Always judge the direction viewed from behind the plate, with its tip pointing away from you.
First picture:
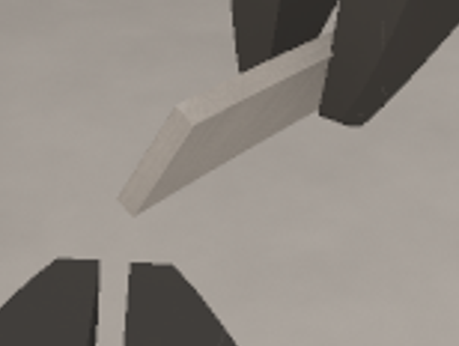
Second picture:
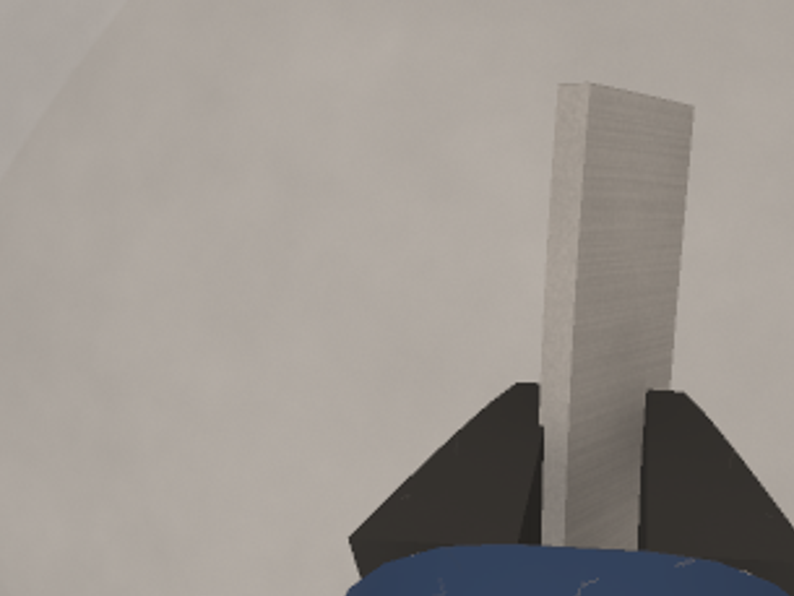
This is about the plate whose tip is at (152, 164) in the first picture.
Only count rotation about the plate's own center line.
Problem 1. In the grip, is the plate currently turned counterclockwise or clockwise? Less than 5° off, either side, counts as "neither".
Counterclockwise

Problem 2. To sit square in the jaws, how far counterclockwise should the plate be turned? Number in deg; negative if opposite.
-31
